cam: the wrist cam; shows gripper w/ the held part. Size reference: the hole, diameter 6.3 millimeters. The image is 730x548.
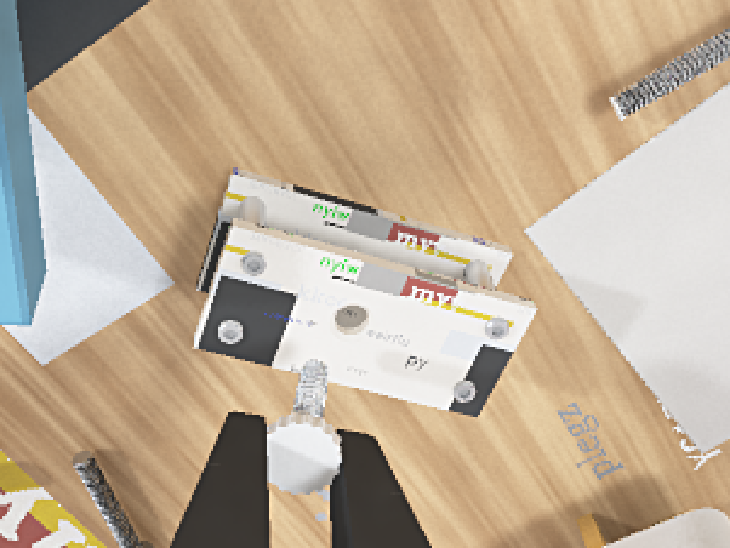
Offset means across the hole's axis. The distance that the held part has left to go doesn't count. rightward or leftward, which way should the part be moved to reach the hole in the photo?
rightward

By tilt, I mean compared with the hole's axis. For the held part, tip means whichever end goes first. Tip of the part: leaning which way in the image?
Right

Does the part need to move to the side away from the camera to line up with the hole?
No

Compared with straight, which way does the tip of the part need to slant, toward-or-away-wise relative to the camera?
Toward the camera

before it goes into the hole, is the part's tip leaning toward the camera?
no

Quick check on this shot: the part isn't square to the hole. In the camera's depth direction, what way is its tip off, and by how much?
Away from the camera, 13°
